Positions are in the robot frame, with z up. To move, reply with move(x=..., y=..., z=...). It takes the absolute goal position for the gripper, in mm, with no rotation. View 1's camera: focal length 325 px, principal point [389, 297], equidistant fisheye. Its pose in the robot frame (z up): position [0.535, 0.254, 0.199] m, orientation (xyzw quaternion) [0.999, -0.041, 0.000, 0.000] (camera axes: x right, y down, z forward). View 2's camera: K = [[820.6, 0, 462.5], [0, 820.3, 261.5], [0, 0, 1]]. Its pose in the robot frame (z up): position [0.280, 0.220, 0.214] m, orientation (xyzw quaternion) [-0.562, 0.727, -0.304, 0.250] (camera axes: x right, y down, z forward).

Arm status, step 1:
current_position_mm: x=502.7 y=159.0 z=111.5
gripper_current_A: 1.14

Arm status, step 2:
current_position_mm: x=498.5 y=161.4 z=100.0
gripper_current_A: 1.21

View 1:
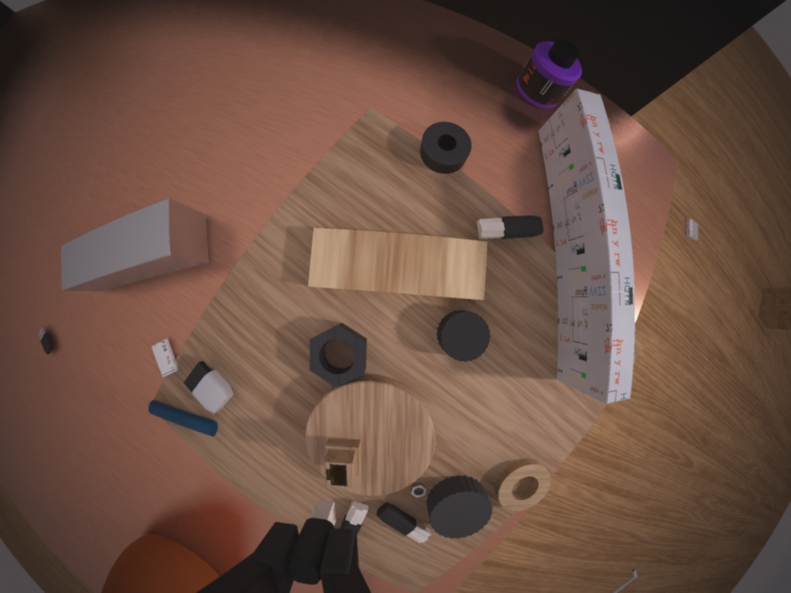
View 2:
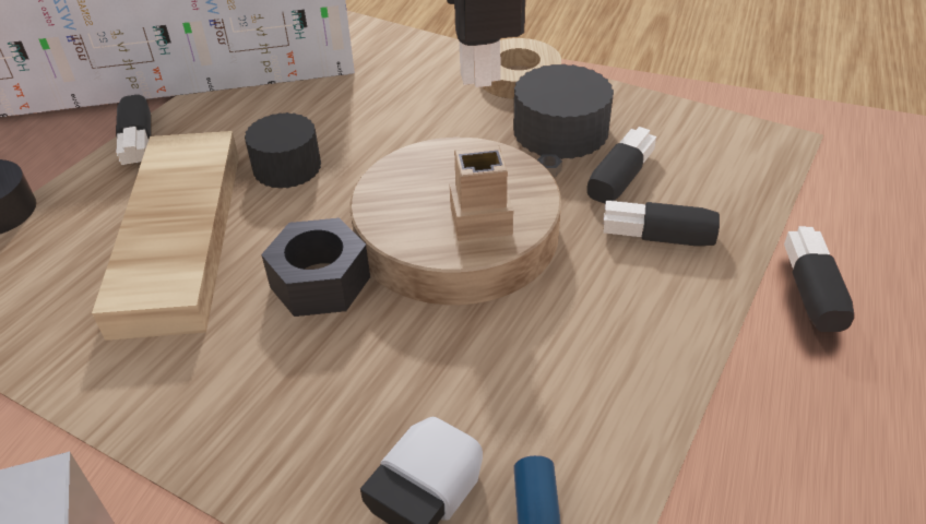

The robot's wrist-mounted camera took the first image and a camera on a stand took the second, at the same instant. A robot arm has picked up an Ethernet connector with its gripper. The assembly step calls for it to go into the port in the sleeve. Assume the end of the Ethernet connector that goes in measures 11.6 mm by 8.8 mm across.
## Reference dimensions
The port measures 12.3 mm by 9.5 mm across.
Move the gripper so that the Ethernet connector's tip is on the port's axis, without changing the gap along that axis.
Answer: move(x=498.8, y=161.5, z=100.0)

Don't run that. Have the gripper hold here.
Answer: move(x=498.5, y=161.4, z=100.0)
